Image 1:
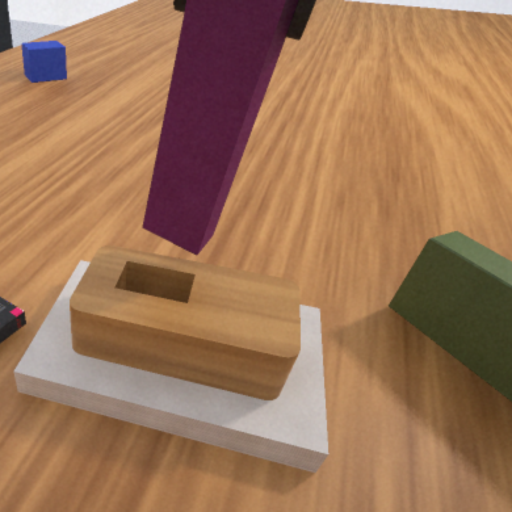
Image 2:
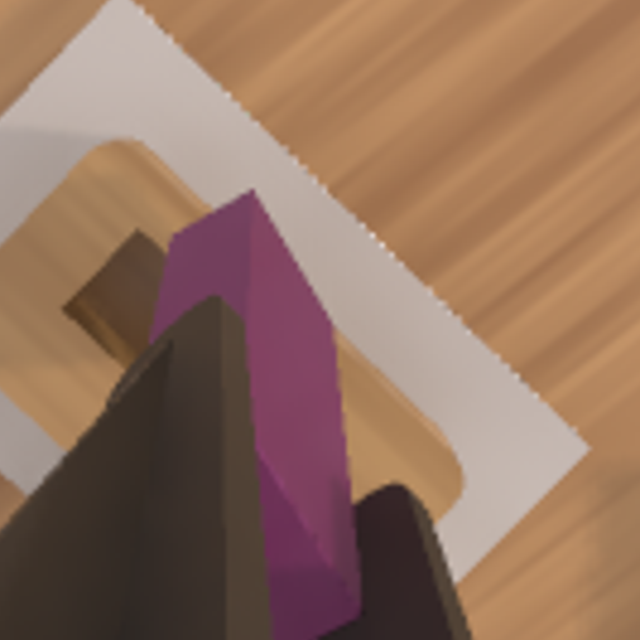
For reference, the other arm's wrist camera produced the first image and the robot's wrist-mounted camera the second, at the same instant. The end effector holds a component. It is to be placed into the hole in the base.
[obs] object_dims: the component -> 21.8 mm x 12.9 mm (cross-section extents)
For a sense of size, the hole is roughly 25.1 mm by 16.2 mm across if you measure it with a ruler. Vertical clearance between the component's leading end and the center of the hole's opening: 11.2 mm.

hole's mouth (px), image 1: (155,281)
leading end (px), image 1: (177,232)
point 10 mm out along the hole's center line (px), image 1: (158,257)
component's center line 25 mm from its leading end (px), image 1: (194,170)
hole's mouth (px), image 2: (163,329)
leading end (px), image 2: (252,278)
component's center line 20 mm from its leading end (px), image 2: (251,322)
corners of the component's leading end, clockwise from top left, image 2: (171,234), (252,187), (332,322), (252,366)
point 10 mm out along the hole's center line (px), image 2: (159,339)
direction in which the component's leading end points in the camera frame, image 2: [0.00, -0.30, 0.95]
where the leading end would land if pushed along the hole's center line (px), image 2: (253,270)
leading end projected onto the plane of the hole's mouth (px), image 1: (173,258)

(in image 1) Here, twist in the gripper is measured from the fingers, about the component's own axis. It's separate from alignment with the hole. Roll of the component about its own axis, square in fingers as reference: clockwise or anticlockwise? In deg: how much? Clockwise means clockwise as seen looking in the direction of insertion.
clockwise, 13°

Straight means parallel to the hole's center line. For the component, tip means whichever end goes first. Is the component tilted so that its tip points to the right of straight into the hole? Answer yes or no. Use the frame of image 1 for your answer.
no

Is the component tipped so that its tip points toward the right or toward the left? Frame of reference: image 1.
Its tip points toward the left.

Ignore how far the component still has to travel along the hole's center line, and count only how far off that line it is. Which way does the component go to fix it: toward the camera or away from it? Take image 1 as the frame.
Toward the camera, 14.4 mm.

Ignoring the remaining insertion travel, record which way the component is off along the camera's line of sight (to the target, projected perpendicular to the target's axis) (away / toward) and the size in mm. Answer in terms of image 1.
Away, 14.4 mm

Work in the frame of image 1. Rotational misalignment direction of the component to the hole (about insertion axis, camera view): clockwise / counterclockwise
clockwise

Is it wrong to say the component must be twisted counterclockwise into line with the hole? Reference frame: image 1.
No

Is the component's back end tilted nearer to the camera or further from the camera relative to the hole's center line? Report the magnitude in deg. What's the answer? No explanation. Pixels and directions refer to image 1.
nearer, 8°

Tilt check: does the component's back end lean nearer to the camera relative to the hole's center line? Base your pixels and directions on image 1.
yes

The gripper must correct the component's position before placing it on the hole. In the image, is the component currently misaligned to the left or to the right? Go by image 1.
To the right

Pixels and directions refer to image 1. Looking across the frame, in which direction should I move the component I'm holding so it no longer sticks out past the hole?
To the left.

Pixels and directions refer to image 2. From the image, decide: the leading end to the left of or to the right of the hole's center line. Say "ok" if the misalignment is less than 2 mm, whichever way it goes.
right

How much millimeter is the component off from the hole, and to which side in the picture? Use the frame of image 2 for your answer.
12.8 mm to the right

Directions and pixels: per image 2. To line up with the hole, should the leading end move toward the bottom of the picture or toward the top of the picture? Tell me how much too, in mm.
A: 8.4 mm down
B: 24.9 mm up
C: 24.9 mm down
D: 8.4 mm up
A

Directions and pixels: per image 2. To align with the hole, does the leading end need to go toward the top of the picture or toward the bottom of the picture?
down
